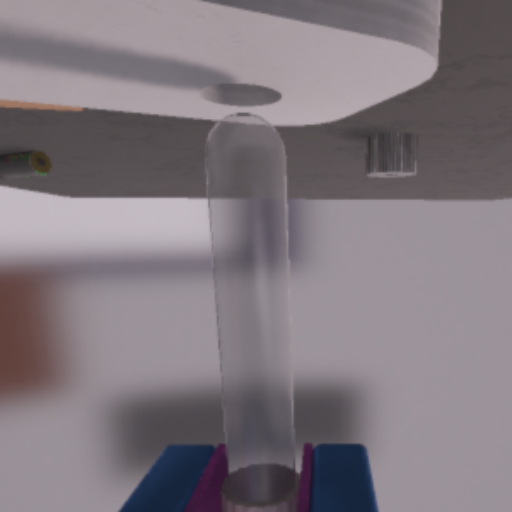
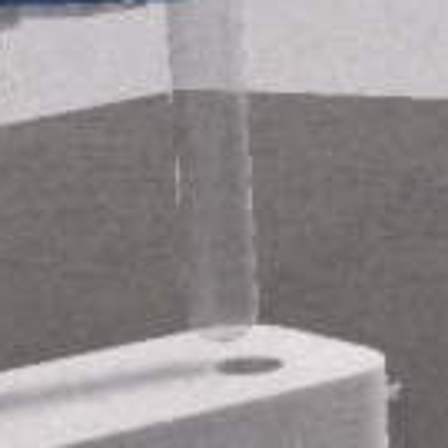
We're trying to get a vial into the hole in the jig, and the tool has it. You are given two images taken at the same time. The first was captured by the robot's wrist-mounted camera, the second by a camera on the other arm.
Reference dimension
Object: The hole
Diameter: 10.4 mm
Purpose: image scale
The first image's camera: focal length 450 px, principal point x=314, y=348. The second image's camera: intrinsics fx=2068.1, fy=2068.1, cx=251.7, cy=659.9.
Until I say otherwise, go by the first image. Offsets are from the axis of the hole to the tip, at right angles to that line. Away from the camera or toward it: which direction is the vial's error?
Toward the camera.
